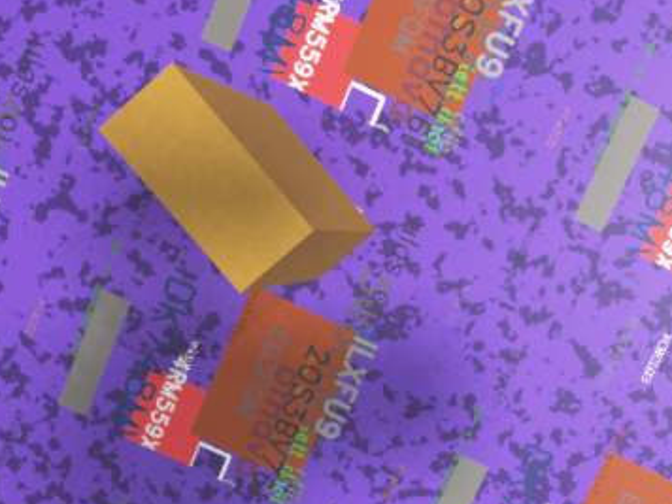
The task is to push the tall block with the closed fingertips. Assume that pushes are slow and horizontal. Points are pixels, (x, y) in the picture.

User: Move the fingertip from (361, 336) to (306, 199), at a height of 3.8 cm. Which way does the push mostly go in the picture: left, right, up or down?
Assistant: up

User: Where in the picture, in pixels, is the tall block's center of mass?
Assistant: (258, 187)

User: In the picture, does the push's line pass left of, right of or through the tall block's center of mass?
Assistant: Right of it

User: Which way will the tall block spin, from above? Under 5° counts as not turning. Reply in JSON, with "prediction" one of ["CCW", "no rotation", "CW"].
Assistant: {"prediction": "CCW"}
